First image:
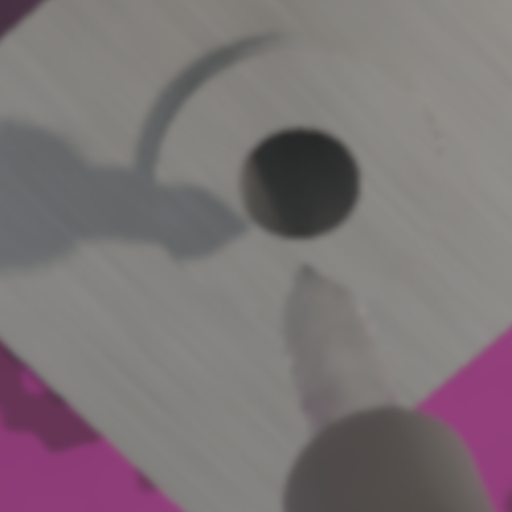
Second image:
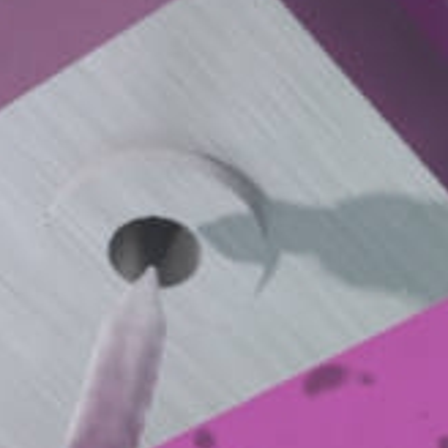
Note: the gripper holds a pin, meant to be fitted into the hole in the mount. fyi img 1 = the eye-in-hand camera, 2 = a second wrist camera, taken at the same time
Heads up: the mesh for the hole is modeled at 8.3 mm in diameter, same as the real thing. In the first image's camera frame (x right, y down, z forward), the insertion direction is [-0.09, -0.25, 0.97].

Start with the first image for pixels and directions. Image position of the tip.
[303, 269]

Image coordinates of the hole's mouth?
[299, 183]

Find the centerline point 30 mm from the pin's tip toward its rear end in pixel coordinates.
[378, 490]

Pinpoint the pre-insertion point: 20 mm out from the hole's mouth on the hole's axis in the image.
[303, 313]

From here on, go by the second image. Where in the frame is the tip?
[152, 270]

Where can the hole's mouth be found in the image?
[154, 253]

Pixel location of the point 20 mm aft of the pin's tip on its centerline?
[106, 430]

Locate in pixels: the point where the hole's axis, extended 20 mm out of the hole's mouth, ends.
[142, 408]

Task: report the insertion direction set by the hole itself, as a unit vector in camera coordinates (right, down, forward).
[0.14, -0.59, 0.79]

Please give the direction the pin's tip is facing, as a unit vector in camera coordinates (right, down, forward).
[0.27, -0.58, 0.77]

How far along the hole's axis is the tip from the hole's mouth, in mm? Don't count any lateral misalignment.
6.5 mm

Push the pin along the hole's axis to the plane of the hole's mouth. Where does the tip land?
[155, 223]

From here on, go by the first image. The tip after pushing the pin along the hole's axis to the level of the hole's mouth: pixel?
[301, 228]

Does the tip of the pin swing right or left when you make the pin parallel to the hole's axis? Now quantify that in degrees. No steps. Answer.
Right, 7°

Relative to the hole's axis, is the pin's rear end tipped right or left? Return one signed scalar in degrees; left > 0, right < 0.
-7

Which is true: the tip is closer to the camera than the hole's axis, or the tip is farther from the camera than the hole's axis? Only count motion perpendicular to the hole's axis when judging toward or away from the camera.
Farther

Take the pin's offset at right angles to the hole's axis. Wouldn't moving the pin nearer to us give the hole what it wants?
Yes
